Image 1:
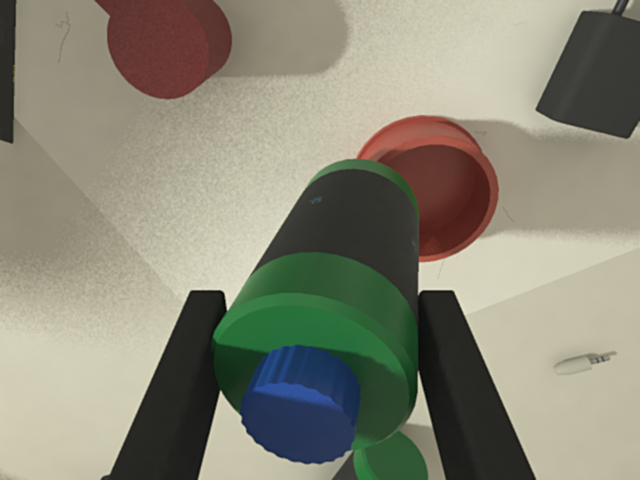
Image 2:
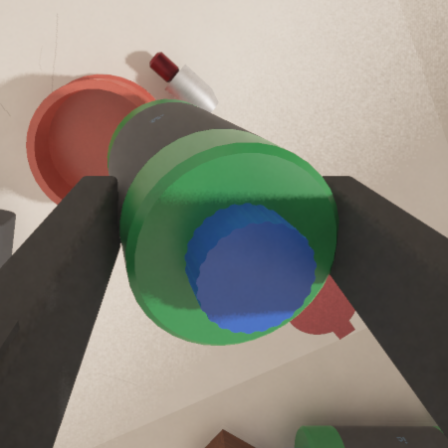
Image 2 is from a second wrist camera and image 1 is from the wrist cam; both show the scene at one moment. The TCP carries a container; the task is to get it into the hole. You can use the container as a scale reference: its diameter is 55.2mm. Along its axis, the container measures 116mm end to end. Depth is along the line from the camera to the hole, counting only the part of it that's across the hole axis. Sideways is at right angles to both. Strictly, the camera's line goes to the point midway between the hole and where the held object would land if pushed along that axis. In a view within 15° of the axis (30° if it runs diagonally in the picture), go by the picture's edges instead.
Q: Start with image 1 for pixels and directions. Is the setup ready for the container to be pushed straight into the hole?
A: Not yet. Swing the container's tail end 10 degrees right and 6 degrees to the far side, pivoting on its leading end. Shift the container 3.23 cm right and 1.29 cm to the far side. Then push it straight in.
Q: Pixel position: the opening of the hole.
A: (427, 204)
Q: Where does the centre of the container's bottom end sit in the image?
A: (358, 214)
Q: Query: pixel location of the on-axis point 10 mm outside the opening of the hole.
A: (431, 213)
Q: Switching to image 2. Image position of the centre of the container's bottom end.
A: (167, 159)
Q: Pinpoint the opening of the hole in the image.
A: (96, 153)
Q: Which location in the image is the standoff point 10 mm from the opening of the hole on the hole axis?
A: (92, 157)
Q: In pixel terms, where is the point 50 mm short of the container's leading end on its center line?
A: (190, 191)
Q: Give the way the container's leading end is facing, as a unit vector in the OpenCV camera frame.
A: [-0.20, -0.36, 0.91]
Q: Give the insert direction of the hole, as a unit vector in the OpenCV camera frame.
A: [0.00, -0.34, 0.94]
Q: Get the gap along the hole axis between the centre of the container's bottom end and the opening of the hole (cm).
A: 1.16 cm
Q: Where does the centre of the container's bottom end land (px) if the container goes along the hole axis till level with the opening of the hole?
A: (167, 154)
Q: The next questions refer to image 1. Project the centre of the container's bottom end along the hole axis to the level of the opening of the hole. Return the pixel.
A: (356, 203)
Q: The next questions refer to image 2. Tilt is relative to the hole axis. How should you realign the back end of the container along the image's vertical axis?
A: Tilt it up
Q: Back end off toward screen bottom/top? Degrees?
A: Toward screen bottom, 2°
